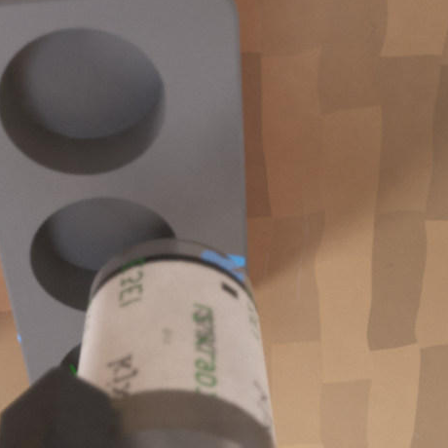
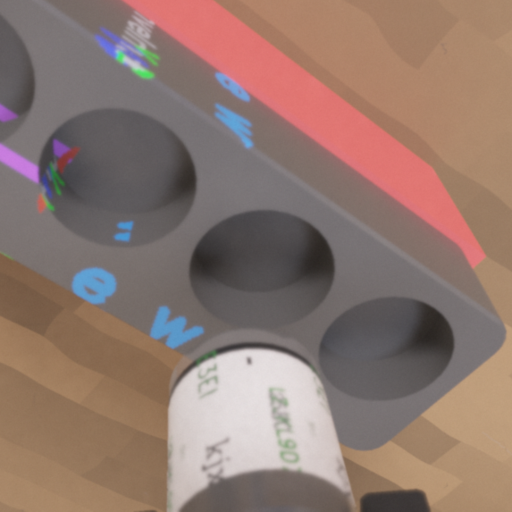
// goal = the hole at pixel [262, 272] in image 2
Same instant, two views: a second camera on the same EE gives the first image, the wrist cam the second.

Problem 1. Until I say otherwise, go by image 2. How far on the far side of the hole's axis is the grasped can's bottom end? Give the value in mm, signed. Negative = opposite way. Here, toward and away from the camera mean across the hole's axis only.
11.5

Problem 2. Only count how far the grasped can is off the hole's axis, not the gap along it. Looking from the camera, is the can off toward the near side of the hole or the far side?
Far side

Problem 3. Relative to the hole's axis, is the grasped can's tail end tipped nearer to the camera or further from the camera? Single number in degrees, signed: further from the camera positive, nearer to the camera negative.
-1

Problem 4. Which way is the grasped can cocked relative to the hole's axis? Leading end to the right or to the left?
Left

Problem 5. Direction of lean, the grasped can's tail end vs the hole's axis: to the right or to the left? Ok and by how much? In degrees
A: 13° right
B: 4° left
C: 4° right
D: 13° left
C

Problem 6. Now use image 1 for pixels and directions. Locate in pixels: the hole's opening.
(105, 258)

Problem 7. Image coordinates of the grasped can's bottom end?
(172, 296)

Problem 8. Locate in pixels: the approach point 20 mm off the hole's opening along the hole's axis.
(102, 345)

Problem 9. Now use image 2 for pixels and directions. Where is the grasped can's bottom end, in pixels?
(243, 379)

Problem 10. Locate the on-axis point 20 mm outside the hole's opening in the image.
(268, 347)

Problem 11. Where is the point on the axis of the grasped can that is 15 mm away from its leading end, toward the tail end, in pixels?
(252, 449)

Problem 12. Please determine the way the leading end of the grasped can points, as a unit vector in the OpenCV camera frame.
[-0.09, -0.43, 0.90]

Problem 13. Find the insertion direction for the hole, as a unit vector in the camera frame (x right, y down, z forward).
[-0.02, -0.45, 0.89]

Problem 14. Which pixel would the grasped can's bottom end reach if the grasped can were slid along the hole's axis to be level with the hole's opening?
(242, 322)

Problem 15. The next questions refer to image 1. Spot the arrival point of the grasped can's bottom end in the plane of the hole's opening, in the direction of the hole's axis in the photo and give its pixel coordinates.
(167, 234)

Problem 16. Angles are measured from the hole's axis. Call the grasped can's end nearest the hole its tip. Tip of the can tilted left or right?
Right
